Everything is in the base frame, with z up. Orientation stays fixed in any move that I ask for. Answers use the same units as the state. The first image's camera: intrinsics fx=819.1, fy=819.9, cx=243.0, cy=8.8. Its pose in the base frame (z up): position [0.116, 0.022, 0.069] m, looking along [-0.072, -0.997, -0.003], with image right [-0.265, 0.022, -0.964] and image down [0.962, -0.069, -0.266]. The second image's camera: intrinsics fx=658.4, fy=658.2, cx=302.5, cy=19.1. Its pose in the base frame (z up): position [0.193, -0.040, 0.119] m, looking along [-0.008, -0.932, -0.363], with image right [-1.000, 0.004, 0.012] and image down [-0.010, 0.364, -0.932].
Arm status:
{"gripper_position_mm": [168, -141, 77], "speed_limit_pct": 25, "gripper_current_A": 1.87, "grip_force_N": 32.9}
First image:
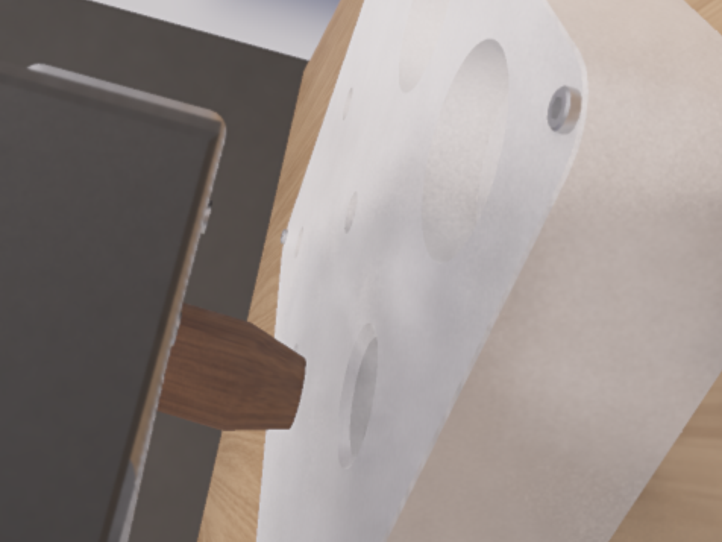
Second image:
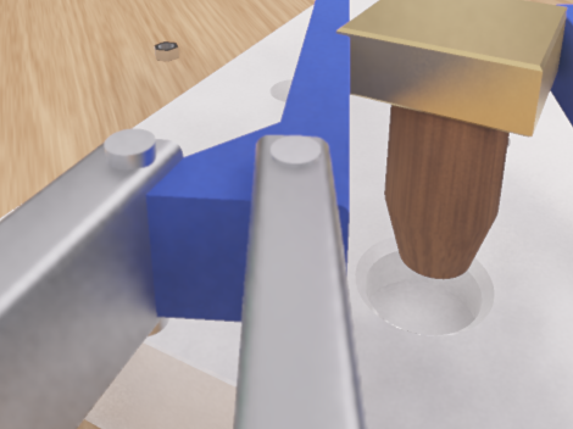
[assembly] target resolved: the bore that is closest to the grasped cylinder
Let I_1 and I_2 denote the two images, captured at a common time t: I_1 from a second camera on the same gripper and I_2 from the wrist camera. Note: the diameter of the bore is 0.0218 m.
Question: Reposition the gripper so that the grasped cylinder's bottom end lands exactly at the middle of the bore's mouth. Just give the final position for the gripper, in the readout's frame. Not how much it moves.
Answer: [168, -148, 65]
